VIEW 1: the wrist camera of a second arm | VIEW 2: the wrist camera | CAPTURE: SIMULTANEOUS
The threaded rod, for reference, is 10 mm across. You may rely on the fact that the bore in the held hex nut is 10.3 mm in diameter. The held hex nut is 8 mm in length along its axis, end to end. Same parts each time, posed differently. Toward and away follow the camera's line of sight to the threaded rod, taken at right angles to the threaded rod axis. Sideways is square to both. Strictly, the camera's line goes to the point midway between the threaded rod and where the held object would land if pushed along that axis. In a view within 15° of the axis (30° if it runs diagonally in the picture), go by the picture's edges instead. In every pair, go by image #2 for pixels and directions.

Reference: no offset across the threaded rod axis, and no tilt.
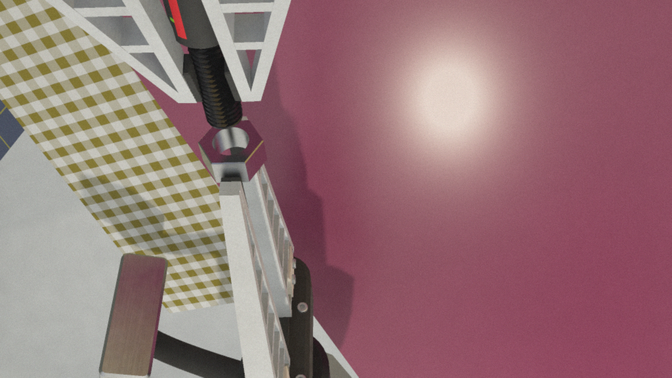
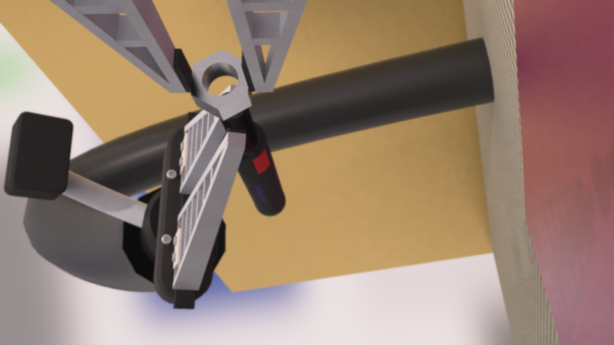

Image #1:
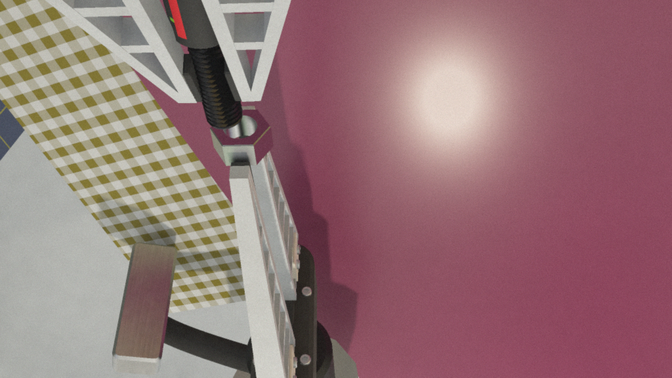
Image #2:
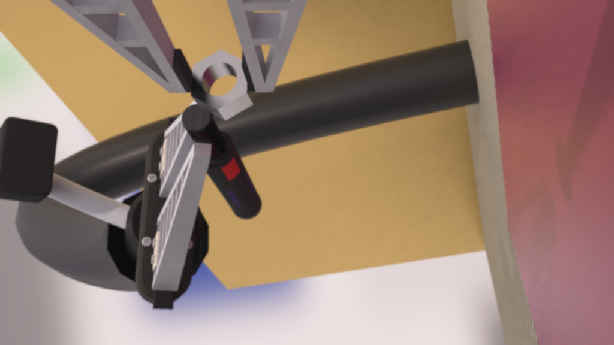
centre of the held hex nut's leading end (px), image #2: [227, 91]
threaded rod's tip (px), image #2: [196, 117]
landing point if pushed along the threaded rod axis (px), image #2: [237, 115]
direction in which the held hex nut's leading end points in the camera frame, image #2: [0.14, 0.28, 0.95]

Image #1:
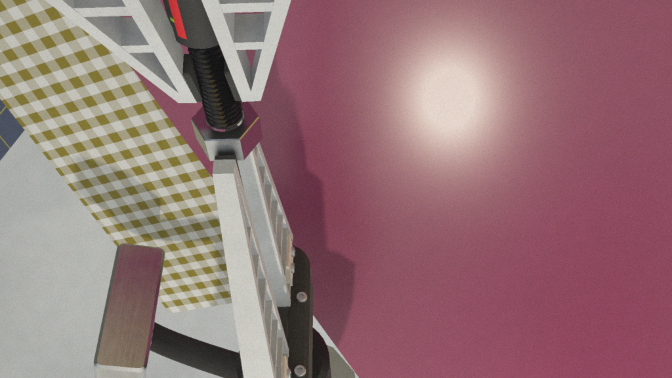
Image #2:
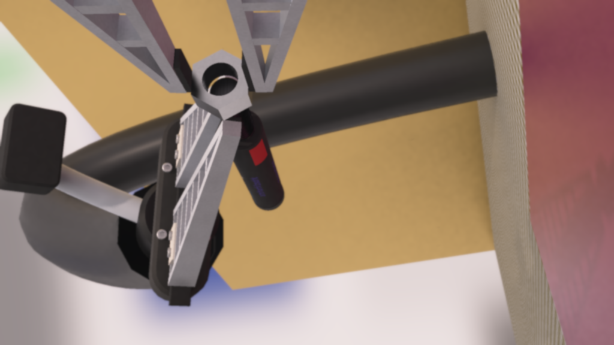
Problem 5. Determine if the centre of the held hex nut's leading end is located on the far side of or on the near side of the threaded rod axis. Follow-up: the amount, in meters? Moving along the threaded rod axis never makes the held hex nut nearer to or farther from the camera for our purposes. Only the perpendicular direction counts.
0.0000 m
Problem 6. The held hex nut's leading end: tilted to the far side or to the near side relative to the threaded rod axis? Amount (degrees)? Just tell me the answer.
0°
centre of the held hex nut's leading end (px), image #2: [225, 91]
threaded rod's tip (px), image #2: [225, 91]
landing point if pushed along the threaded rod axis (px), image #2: [225, 91]
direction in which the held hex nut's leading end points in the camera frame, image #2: [0.05, 0.29, 0.96]

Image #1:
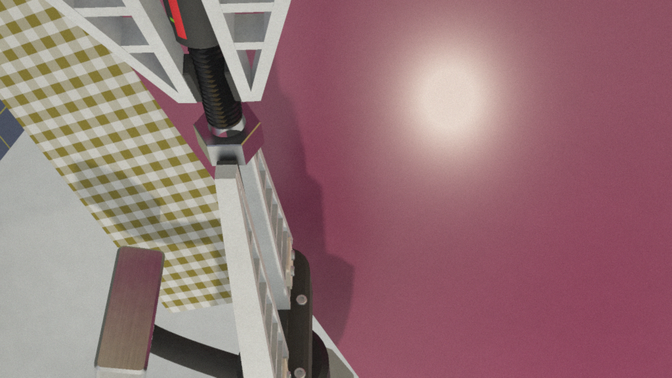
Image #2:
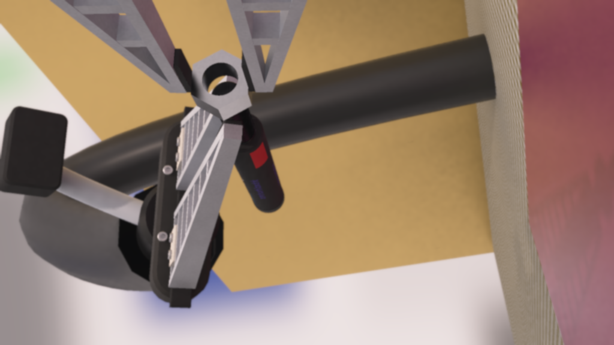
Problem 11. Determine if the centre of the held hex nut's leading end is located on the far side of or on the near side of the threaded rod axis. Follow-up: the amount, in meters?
0.0001 m to the far side
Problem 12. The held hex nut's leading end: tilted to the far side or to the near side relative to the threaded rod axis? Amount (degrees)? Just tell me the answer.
0°
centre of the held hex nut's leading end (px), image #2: [225, 91]
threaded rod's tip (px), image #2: [226, 95]
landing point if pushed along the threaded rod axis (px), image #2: [226, 95]
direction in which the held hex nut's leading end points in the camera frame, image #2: [0.05, 0.30, 0.95]

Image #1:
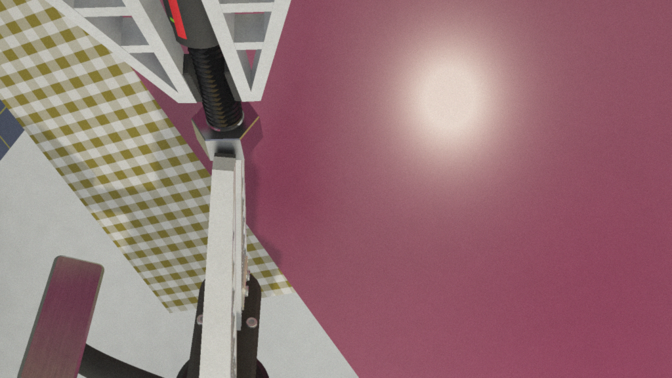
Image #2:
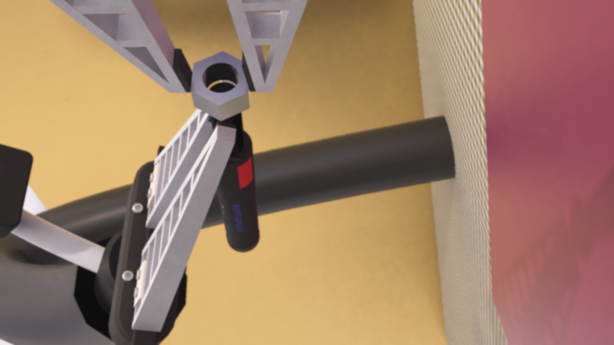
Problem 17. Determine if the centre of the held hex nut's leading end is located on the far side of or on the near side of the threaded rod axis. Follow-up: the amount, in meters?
0.0000 m
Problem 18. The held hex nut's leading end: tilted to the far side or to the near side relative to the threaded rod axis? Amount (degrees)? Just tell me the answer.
0°
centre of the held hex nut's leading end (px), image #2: [223, 94]
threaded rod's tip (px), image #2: [223, 94]
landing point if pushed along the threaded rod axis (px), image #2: [223, 94]
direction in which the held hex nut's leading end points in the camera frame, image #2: [-0.04, 0.45, 0.89]
